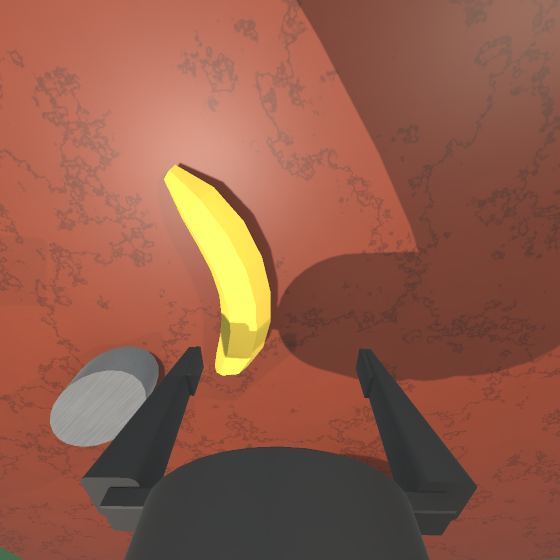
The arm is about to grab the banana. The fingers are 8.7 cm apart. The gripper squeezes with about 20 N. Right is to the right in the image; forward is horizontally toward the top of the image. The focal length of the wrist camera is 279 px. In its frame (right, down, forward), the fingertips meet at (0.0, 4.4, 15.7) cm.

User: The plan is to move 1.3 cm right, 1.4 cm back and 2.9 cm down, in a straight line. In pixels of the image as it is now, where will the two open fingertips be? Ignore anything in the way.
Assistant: (234, 341) and (363, 343)

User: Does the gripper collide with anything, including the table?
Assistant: Yes

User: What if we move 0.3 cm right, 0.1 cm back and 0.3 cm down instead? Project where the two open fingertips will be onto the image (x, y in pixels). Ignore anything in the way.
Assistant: (209, 354) and (361, 356)
